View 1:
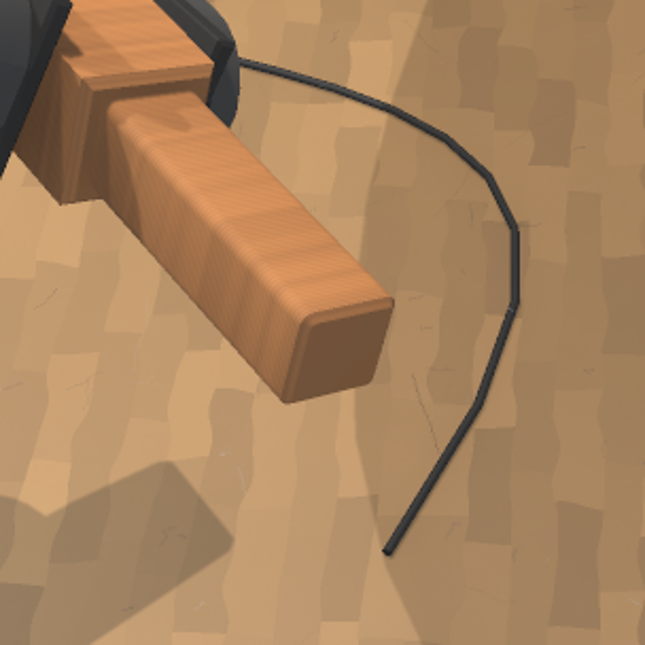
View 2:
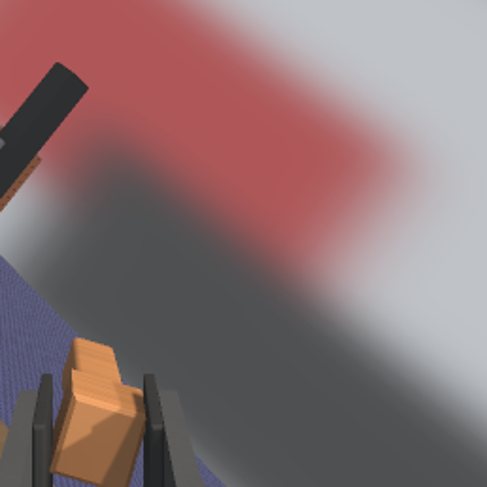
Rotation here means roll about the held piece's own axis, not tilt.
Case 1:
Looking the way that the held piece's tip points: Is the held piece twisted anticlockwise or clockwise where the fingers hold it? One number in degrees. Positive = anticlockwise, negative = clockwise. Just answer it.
-17
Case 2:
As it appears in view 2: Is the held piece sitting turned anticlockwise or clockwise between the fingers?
clockwise
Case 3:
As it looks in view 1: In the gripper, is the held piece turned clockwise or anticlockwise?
anticlockwise
